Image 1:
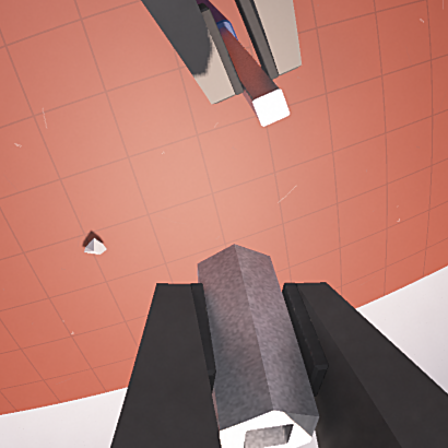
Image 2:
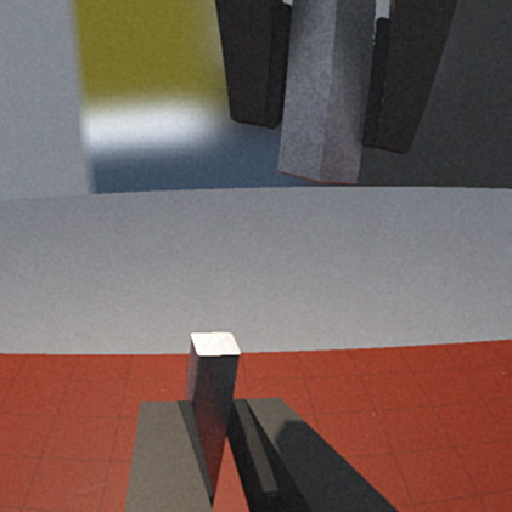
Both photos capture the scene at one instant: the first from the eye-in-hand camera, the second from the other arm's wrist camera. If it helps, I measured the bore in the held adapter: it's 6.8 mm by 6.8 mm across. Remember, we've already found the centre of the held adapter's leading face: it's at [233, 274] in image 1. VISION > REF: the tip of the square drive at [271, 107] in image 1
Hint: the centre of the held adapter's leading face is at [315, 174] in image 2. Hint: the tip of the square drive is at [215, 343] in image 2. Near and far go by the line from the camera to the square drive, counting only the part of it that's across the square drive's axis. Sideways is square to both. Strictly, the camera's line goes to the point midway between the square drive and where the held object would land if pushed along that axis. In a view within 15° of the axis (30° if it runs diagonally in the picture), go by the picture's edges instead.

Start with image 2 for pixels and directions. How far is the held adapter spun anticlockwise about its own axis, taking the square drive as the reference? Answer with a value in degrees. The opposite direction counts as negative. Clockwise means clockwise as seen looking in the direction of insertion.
-20
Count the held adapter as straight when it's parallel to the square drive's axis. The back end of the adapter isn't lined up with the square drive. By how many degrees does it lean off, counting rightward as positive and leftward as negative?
+2°
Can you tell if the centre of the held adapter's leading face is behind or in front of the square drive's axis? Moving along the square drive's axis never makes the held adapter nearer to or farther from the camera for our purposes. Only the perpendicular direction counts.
Behind
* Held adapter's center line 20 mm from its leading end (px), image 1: [251, 358]
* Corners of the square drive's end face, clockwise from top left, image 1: [252, 101], [280, 88], [289, 114], [262, 126]
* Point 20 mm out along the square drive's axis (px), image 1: [303, 153]
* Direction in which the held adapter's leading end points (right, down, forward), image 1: [-0.02, -0.48, 0.88]
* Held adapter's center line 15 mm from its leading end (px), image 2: [326, 87]
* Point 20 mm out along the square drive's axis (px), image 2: [228, 213]
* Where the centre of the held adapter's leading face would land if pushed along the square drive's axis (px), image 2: [299, 294]
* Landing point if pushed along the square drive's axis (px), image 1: [214, 207]
